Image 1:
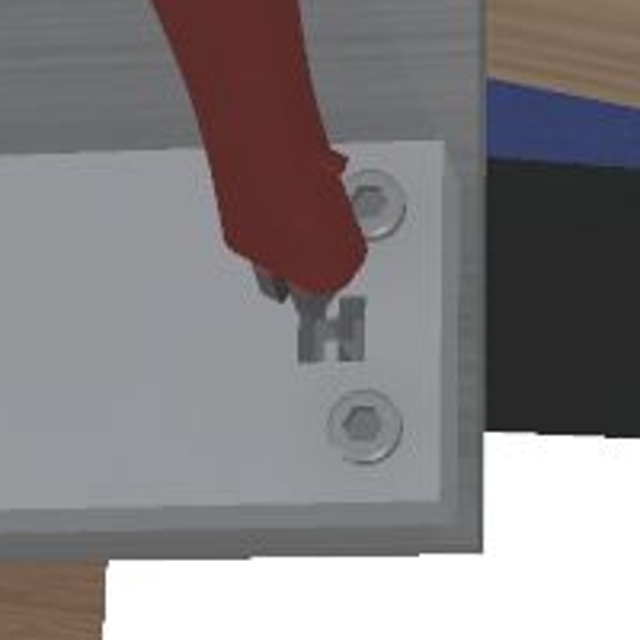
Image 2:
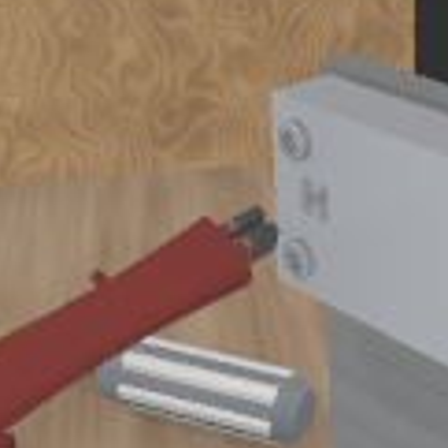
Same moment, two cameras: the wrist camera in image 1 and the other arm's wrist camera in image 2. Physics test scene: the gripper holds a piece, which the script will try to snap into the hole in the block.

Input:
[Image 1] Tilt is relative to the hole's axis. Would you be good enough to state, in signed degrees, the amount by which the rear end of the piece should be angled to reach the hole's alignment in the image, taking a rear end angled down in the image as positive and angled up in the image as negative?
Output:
+11°
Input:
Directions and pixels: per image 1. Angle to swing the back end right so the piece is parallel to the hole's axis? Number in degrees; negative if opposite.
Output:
-3
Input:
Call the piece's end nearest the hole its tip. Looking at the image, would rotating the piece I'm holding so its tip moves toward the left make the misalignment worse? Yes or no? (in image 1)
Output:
Yes
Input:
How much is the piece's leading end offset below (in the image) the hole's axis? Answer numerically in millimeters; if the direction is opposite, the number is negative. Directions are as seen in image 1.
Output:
-1.1
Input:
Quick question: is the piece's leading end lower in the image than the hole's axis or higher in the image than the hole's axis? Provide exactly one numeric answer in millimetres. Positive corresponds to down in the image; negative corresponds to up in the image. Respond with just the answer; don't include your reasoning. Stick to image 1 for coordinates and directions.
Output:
-1.1
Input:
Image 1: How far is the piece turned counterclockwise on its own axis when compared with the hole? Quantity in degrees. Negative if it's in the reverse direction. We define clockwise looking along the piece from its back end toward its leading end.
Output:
-31
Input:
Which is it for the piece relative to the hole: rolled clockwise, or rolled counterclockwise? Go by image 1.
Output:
Clockwise
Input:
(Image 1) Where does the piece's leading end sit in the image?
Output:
(307, 284)
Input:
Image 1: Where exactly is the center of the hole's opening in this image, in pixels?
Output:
(331, 329)
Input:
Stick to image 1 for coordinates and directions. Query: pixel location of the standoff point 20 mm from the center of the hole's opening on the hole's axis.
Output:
(275, 249)
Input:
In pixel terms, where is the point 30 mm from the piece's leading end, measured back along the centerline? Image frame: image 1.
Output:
(237, 44)
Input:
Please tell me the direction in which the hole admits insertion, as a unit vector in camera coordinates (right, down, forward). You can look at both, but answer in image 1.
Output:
[0.08, 0.29, 0.95]
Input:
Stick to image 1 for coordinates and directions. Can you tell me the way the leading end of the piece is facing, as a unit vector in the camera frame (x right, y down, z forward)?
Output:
[0.03, 0.47, 0.88]
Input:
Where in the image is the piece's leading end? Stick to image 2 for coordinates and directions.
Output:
(266, 227)
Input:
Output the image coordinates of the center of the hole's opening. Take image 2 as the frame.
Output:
(314, 199)
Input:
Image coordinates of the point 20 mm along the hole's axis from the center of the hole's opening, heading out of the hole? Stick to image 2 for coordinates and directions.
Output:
(190, 248)
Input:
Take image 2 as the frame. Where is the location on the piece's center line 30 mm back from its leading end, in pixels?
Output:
(58, 349)
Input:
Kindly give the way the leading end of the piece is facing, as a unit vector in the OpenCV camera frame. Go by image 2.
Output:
[0.68, -0.41, 0.61]
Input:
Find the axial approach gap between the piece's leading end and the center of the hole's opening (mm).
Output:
8.4 mm
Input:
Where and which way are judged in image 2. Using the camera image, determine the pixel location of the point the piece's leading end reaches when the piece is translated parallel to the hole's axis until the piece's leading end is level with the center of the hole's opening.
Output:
(315, 207)
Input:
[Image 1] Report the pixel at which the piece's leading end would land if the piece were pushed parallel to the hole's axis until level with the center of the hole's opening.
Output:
(329, 315)
